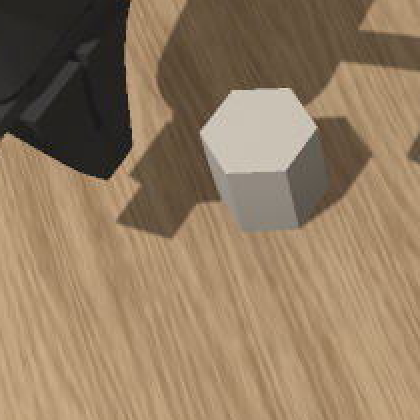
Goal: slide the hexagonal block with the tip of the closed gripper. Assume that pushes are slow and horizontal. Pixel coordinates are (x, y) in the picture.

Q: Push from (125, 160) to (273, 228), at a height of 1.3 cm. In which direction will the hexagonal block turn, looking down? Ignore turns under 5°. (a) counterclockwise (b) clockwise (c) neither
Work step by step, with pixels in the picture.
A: In the picture, it goes mostly right.
The center of mass is at (266, 160). Projected to the push's height, it's at (268, 170).
The push's line passes below the center of mass.
Pushing right, below the center of mass, turns it counterclockwise.
Answer: a
